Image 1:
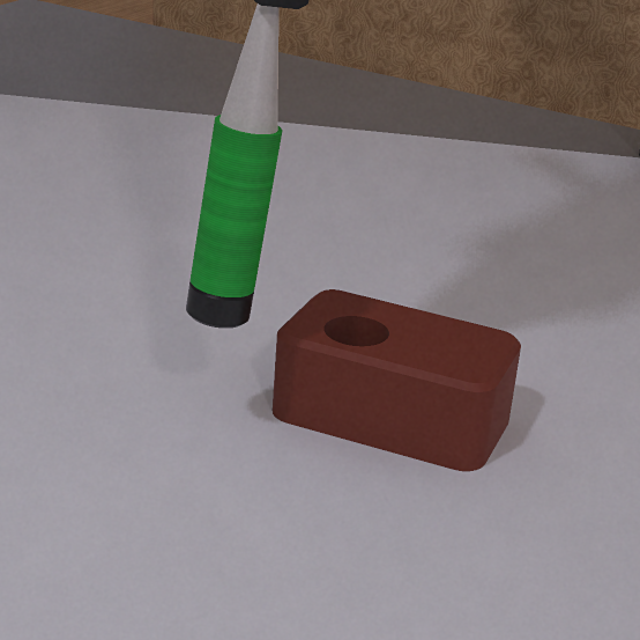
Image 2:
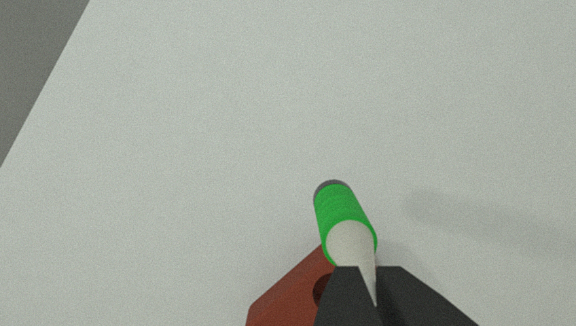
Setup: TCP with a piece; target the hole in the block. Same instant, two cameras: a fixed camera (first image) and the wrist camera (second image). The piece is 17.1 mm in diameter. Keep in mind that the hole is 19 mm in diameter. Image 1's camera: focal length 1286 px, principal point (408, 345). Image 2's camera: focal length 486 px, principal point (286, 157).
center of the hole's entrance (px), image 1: (356, 330)
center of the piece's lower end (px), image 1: (217, 315)
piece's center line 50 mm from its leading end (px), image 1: (246, 137)
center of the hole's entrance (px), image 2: (333, 293)
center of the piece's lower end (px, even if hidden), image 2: (333, 198)
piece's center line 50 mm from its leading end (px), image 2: (348, 239)
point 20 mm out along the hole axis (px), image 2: (338, 309)
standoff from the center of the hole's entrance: 12.4 mm
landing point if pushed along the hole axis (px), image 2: (330, 195)
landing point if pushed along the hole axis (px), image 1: (215, 356)
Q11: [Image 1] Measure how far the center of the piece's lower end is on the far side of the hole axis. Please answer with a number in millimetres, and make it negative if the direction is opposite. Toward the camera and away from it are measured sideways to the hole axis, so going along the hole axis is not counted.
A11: -21.0
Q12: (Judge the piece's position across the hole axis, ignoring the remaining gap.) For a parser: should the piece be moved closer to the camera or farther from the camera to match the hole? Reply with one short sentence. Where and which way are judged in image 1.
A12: It should be moved farther from the camera.
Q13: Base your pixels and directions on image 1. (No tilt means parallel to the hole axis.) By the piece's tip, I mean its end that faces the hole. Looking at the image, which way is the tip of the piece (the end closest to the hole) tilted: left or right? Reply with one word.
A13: left
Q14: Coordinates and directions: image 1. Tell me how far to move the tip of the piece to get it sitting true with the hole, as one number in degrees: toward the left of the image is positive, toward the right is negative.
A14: -6.3°
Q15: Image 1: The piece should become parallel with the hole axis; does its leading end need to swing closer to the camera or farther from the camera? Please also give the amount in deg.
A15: farther, 3.0°
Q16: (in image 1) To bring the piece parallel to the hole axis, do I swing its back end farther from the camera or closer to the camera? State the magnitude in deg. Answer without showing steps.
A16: closer, 3.0°
